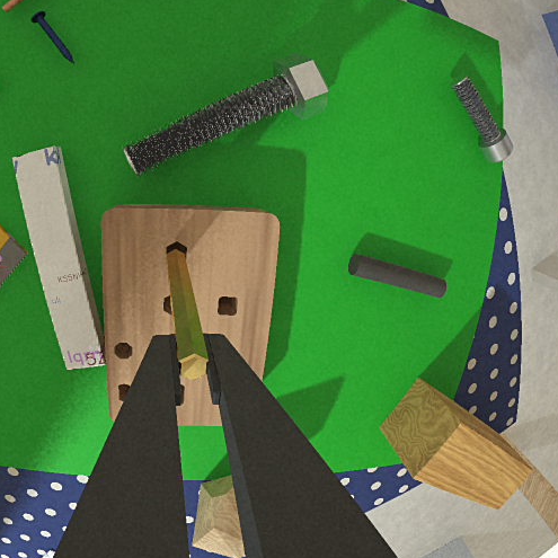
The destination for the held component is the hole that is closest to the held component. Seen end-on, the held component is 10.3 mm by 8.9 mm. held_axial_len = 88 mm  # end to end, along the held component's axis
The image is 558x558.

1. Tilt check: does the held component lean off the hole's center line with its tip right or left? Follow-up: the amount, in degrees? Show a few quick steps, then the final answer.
Tip at [175, 258]
50 mm back along its center line: [183, 306]
If it were straight, that would be at [176, 287]
The difference has a component of 7.8 px right
At about 2.63 px/mm, that's 7.8 / 2.63 = 3.0 mm
Its rear end leans asin(3.0 / 50) = 3° that way, so its tip points left
=> 3° left
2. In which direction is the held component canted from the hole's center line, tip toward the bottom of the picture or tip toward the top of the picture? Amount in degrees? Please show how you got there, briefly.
Tip at [175, 258]
50 mm back along its center line: [183, 306]
If it were straight, that would be at [176, 287]
The difference has a component of 20.2 px toward the bottom of the picture
At about 2.5 px/mm, that's 20.2 / 2.5 = 8.1 mm
Its rear end leans asin(8.1 / 50) = 9° that way, so its tip points toward the top of the picture
=> 9° up
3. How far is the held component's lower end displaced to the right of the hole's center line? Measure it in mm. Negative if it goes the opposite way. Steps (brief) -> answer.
Tip at [175, 258], hole at [176, 252]
Gap along the axis ≈ 3.9 mm
Pushed straight in, it lands at [175, 256]
Its miss has a component of 1.3 px left
Scale that way ≈ 1.96 px/mm
Offset = 1.3 / 1.96 = 0.7 mm
=> -0.7
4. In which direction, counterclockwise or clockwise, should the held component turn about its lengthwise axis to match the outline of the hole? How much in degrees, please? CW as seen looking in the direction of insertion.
1° clockwise
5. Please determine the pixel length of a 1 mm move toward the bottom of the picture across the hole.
1.9
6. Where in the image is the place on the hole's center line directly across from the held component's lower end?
[176, 254]
